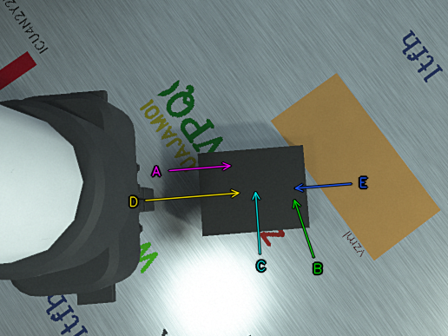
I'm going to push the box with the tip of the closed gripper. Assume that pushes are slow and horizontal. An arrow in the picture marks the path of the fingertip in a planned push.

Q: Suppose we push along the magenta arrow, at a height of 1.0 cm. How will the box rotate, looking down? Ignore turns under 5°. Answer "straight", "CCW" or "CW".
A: CW
